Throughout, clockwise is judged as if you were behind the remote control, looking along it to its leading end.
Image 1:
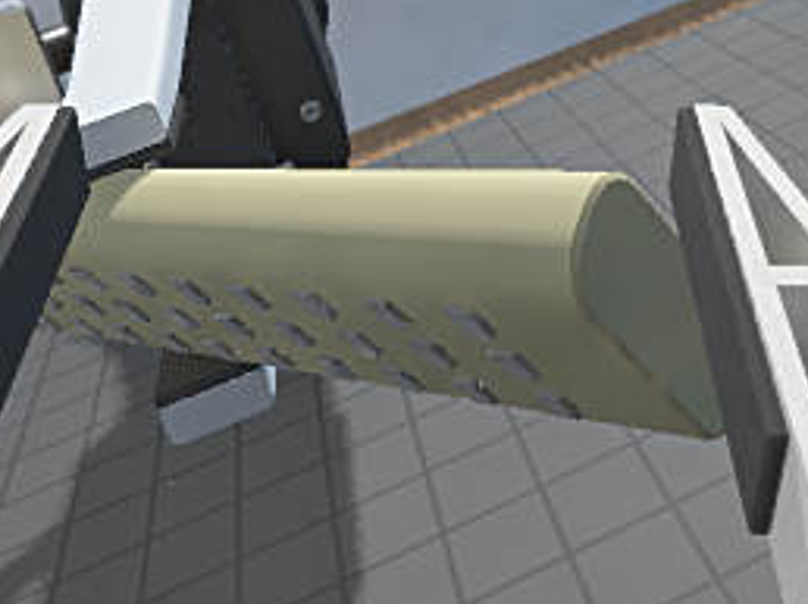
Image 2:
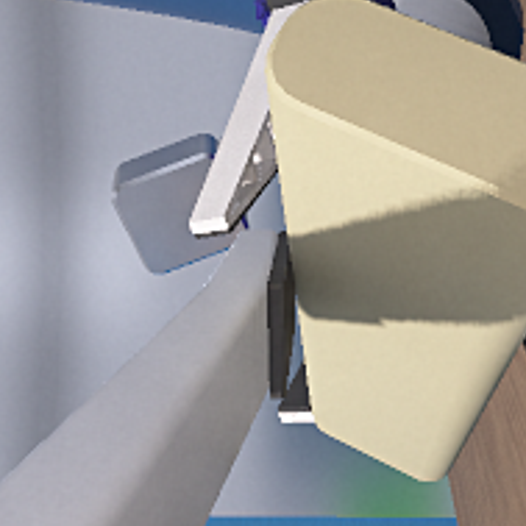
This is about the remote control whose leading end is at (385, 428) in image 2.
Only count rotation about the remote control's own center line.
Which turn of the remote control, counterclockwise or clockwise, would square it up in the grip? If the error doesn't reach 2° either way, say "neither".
Counterclockwise
